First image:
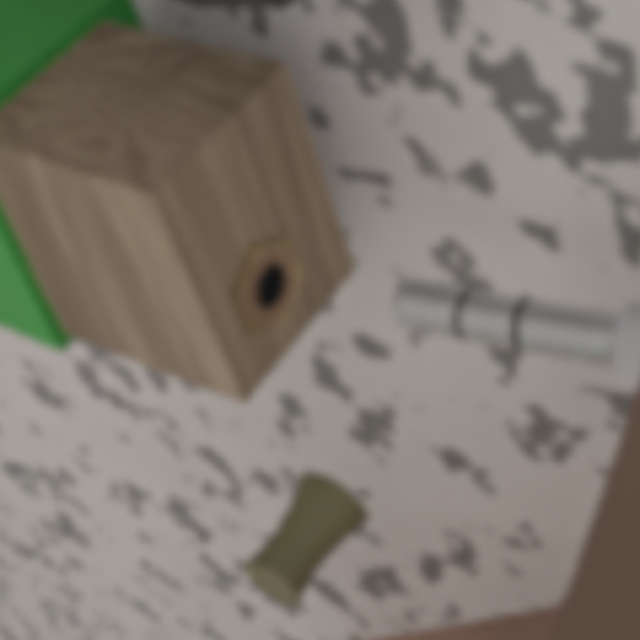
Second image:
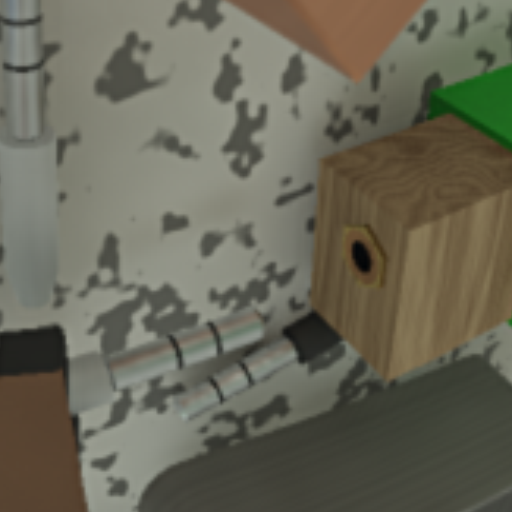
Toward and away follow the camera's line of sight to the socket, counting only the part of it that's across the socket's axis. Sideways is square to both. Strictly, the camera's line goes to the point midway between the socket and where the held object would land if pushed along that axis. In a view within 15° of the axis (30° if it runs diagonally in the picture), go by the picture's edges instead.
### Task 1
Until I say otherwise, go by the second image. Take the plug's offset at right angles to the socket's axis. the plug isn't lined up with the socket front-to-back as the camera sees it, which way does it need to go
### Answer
forward, toward the camera

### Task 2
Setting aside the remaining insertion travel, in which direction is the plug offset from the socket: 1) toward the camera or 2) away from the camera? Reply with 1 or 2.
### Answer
2

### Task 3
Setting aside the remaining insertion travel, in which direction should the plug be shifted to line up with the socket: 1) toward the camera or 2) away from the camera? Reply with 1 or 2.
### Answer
1

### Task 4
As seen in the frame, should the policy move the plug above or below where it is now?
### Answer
Above

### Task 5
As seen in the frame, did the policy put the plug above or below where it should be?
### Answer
Below

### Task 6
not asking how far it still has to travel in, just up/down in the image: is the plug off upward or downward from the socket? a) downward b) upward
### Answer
a

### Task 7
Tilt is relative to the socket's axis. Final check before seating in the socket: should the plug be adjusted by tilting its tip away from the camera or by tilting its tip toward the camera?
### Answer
It should be adjusted by tilting its tip 4° away from the camera.
